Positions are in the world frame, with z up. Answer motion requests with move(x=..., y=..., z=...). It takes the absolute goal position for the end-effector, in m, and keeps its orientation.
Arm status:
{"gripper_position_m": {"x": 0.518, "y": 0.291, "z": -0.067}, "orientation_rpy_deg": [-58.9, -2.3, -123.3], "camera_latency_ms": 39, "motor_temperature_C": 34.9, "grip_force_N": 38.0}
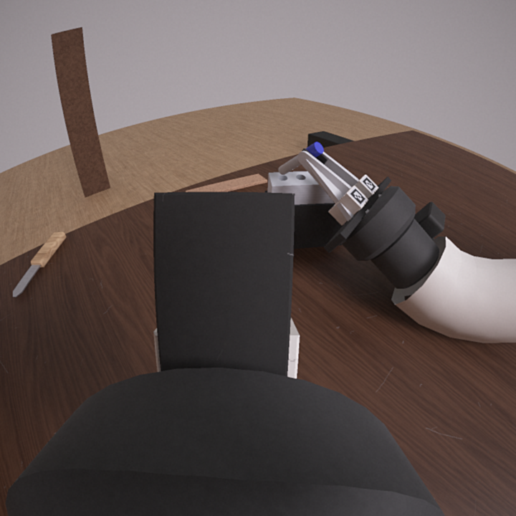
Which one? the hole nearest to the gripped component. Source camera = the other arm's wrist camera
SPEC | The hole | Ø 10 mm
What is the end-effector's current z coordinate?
-0.067 m
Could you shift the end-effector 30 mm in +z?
move(x=0.518, y=0.291, z=-0.037)
